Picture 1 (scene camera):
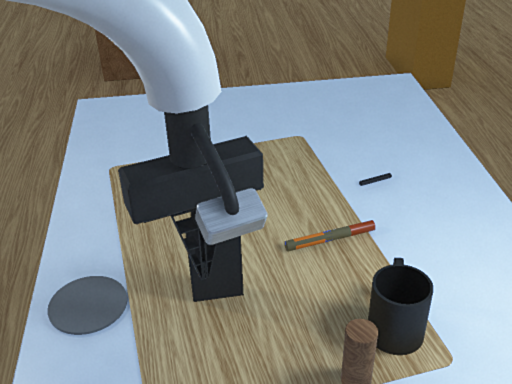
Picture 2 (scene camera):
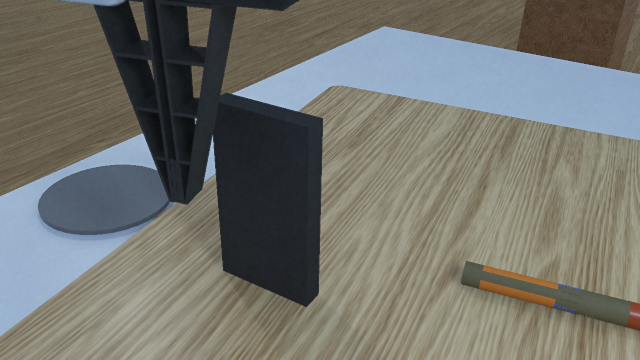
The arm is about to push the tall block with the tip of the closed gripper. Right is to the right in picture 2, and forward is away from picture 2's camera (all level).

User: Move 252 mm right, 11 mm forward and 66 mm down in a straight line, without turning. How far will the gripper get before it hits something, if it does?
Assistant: About 51 mm
